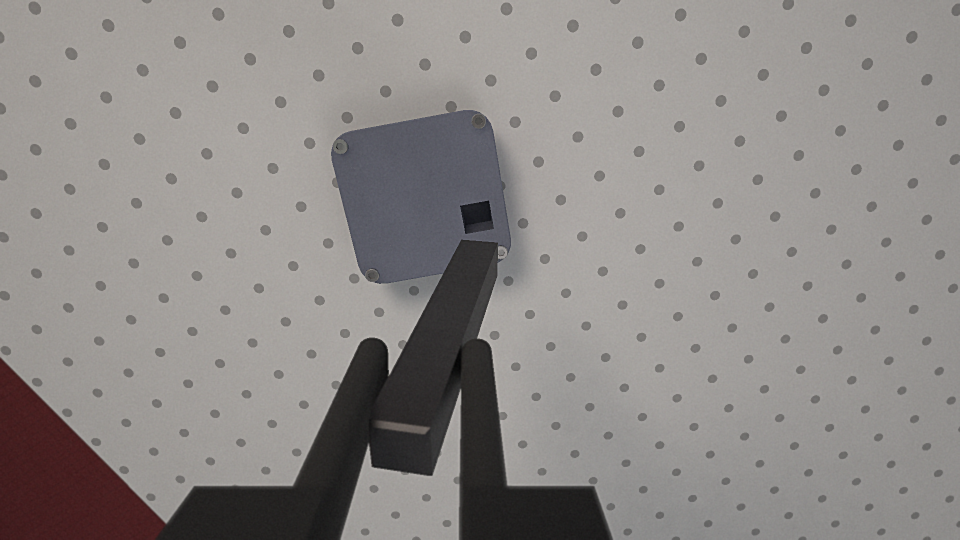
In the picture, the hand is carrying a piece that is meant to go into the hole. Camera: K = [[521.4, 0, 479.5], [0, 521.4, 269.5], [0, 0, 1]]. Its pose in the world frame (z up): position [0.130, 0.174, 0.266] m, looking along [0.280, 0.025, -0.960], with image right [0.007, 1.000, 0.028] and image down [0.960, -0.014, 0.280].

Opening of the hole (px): (477, 217)
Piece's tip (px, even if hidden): (479, 256)
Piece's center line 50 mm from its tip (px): (443, 344)
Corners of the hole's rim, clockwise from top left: (460, 205), (489, 200), (494, 229), (465, 234)
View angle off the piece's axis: 27°
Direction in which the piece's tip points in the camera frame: [0.18, -0.44, 0.88]

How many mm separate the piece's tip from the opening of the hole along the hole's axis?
Can't tell exactly when looking along the axis: about 50 to 74 mm. A side view would settle it.
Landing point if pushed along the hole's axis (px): (475, 219)
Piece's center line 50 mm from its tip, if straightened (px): (485, 311)

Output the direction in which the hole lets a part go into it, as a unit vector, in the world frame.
[0.00, 0.00, -1.00]

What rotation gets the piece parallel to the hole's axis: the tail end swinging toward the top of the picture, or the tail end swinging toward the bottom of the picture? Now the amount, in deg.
Up, 10°

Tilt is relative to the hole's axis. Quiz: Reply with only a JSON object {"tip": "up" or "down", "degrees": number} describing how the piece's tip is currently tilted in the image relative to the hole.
{"tip": "up", "degrees": 10}

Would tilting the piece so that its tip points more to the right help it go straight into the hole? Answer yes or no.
no

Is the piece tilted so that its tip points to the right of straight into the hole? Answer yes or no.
yes

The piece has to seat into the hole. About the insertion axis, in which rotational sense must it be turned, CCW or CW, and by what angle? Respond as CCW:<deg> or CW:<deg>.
CCW:11

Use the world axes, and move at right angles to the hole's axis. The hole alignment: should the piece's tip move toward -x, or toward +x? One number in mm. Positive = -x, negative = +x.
0.9

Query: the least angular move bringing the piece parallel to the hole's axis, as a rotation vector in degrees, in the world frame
[-12, -10, 0]

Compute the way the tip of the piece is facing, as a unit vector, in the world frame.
[-0.18, 0.20, -0.96]

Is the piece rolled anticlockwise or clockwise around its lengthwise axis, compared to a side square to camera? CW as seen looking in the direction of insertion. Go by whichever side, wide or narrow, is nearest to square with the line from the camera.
Anticlockwise

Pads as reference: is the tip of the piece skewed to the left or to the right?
Right

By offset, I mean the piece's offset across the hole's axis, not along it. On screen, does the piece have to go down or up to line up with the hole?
Up
